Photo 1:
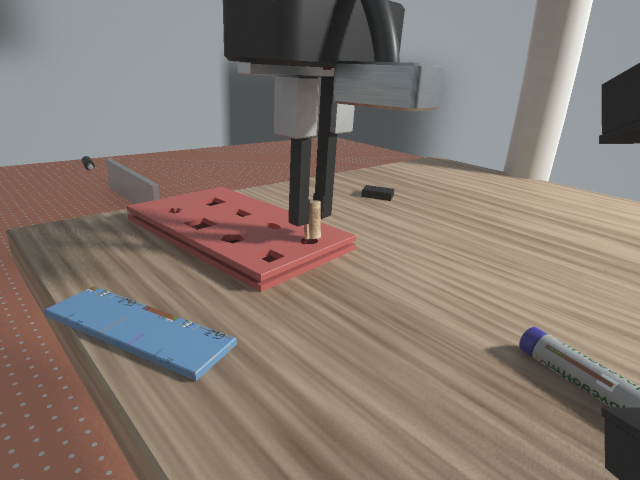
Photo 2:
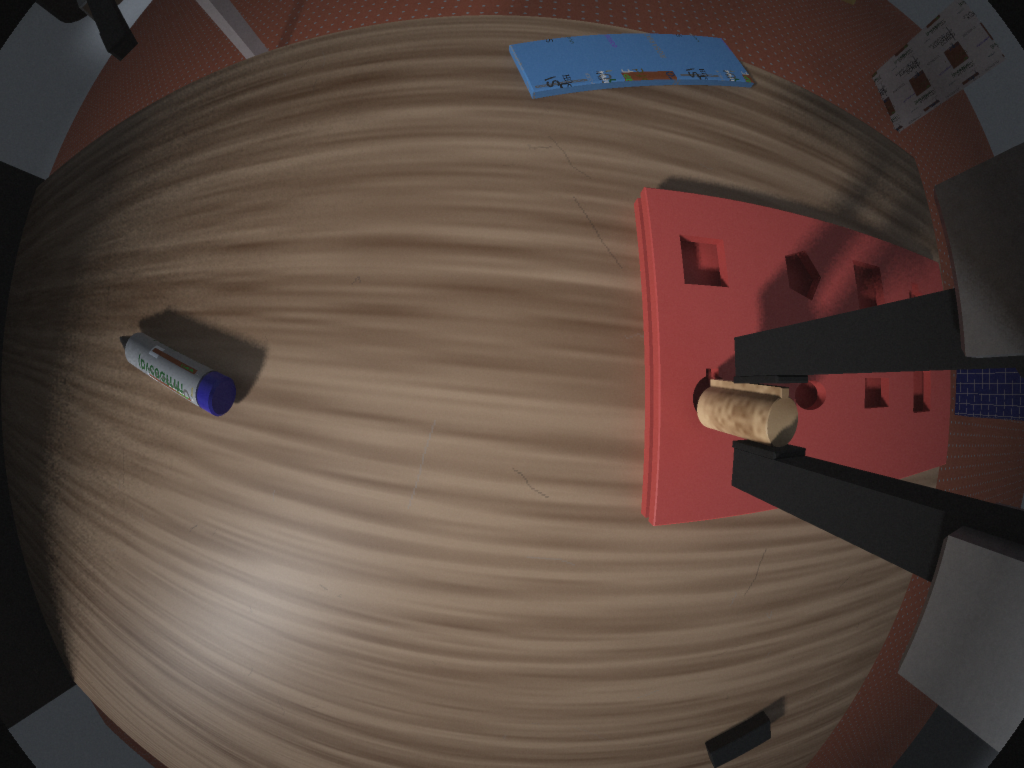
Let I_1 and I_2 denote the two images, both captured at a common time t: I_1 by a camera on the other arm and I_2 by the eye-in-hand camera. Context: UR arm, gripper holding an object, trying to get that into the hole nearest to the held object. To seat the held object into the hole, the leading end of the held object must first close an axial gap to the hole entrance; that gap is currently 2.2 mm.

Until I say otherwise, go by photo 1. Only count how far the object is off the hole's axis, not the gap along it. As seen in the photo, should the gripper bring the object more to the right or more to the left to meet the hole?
It should bring it more to the left.

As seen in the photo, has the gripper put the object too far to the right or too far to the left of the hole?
It has put it too far to the right.

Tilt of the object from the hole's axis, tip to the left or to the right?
Right

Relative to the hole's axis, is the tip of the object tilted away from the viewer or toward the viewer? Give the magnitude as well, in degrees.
10 degrees toward

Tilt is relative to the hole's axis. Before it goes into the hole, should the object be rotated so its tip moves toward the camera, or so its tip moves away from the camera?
It should be rotated so its tip moves away from the camera.

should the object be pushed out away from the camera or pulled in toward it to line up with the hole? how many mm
pulled in toward the camera, 1 mm

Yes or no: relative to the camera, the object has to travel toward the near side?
Yes
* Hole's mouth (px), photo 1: (309, 240)
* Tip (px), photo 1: (312, 237)
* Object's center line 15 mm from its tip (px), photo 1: (312, 217)
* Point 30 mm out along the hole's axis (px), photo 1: (311, 202)
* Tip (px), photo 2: (712, 407)
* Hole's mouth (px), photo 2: (712, 397)
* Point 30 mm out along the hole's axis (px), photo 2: (775, 402)
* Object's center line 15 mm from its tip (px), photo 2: (748, 414)
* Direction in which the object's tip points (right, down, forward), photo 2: [-0.14, -0.08, 0.99]
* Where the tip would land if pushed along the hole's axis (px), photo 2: (709, 406)
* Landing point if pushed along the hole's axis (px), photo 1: (312, 240)

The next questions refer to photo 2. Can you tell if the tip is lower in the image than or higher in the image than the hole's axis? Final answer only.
Lower

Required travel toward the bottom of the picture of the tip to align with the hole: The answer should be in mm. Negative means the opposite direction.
-3
